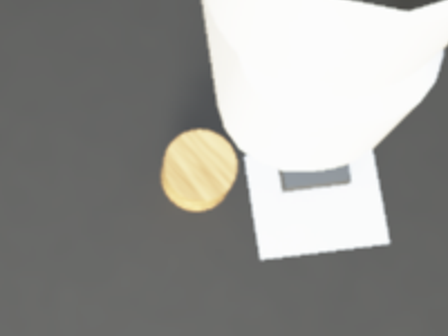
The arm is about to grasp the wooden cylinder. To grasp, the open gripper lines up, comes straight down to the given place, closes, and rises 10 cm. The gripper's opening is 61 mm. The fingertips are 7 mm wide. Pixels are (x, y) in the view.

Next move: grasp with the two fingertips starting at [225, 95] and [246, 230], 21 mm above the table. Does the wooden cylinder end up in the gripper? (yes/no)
no
